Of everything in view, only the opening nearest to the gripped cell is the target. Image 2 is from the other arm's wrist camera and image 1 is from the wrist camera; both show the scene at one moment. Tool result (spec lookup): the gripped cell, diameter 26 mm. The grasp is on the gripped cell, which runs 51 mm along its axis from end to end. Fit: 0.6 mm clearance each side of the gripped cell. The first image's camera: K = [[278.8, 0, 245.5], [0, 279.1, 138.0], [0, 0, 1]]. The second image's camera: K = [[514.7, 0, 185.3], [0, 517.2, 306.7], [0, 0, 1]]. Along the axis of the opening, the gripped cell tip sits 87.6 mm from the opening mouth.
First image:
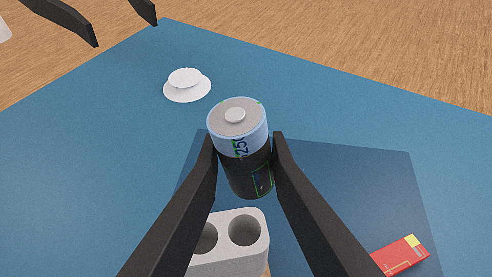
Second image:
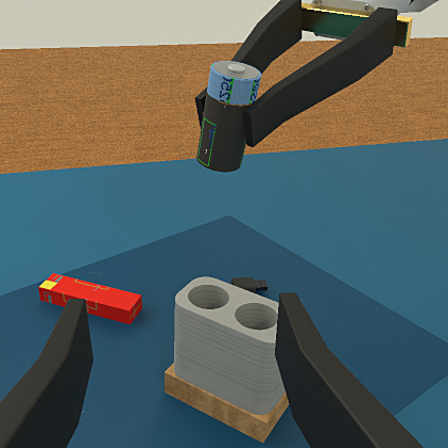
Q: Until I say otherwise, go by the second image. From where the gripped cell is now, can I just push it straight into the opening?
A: Not yet. Tilt the gripped cell's back end 6.6 degrees left and 5.5 degrees away from the camera, pivoting on its bottom. Shift the gripped cell 0.8 mm left and 10.7 mm toward the camera. Then slide it straight in.
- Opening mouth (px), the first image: (244, 229)
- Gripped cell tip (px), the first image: (252, 179)
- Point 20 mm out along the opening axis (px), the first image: (243, 218)
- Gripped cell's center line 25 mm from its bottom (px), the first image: (244, 151)
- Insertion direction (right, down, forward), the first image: [0.01, 0.66, 0.75]
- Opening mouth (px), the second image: (208, 296)
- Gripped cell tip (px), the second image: (218, 160)
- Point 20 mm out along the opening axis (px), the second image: (210, 270)
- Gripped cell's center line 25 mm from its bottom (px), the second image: (227, 118)
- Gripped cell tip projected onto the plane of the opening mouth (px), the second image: (210, 287)
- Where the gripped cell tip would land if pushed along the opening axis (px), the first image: (252, 240)
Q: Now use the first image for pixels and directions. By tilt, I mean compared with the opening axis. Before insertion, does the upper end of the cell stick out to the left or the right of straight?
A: left
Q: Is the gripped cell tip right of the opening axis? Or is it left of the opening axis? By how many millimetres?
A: Right, 6.0 mm
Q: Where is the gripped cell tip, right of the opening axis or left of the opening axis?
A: Right
